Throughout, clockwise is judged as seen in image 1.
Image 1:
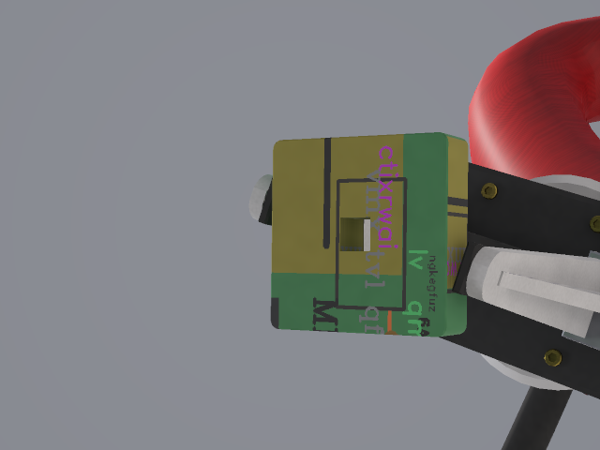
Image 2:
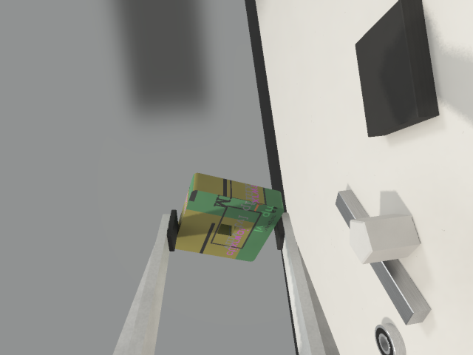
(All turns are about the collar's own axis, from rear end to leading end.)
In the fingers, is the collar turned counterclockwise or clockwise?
Counterclockwise
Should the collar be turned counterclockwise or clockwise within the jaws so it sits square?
Clockwise
